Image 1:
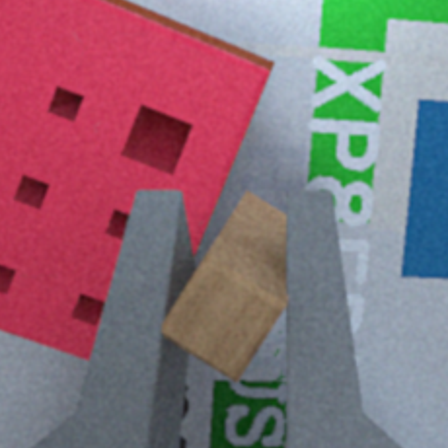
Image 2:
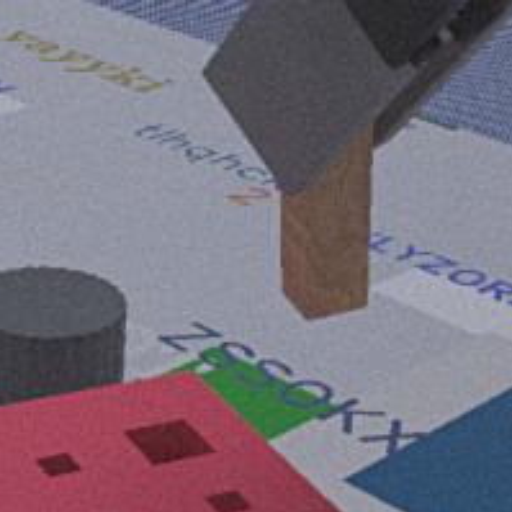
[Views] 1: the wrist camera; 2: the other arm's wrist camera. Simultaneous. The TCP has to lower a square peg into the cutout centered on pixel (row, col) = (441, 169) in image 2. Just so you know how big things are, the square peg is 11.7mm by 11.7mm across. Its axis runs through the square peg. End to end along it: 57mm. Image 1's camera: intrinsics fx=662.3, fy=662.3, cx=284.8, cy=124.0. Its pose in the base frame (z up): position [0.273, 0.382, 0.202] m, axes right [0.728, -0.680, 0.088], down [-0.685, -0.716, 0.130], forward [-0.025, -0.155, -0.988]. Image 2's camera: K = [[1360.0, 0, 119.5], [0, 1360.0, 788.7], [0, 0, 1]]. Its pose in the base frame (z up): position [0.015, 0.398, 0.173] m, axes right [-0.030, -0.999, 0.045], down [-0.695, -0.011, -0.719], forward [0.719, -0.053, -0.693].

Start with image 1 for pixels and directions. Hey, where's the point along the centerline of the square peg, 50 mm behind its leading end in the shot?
[228, 302]
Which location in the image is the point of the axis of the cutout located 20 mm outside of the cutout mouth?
[147, 154]
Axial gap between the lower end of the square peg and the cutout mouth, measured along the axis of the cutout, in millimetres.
24.9 mm
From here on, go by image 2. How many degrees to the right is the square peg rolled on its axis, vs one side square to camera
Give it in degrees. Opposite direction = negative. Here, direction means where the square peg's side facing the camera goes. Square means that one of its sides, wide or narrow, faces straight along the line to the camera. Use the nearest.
23
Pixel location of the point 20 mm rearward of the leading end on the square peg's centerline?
[324, 190]
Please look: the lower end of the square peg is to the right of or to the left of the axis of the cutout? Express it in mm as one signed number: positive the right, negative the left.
25.2
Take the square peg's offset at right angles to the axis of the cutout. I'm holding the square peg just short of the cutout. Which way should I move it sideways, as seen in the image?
Left.
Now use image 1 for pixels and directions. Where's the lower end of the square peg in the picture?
[256, 228]
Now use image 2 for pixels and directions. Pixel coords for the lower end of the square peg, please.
[324, 303]
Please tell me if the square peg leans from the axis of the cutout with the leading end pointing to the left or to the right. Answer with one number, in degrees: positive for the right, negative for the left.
8
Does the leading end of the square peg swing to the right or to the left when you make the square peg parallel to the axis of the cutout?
left
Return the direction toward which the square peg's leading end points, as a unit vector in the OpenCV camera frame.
[0.10, 0.69, 0.71]
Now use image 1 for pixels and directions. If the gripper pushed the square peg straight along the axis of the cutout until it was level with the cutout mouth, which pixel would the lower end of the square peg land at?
[251, 199]
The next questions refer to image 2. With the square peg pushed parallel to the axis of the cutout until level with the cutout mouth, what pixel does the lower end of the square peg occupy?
[304, 428]
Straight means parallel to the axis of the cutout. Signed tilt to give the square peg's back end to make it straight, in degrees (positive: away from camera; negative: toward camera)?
+3°
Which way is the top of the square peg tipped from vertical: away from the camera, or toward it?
toward
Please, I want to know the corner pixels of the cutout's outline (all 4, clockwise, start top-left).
[121, 431], [184, 418], [217, 452], [153, 465]
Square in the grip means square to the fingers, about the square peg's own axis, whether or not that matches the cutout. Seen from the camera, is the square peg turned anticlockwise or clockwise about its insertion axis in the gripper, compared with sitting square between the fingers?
Clockwise
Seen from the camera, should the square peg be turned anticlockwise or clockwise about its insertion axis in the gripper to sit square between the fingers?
Anticlockwise
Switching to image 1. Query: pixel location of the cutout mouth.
[157, 139]
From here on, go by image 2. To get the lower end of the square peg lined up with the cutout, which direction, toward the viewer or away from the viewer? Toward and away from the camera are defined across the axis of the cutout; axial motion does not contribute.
toward
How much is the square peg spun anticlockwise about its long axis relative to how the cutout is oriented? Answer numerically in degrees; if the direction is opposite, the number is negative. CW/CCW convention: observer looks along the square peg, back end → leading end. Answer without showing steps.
-9
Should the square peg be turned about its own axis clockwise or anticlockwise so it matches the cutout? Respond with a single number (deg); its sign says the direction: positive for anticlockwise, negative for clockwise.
9
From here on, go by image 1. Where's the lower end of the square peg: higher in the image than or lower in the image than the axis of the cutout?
lower
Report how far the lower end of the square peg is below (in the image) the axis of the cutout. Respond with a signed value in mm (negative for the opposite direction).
15.1
